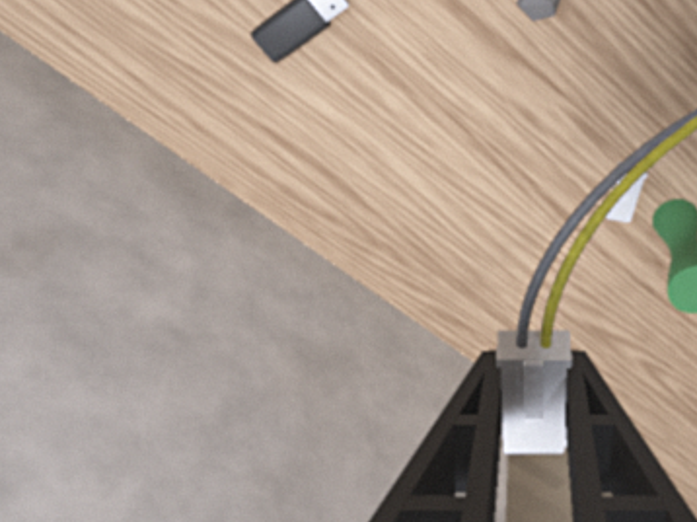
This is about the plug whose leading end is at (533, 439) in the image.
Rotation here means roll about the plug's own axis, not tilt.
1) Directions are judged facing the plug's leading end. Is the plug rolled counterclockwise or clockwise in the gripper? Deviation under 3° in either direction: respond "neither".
neither
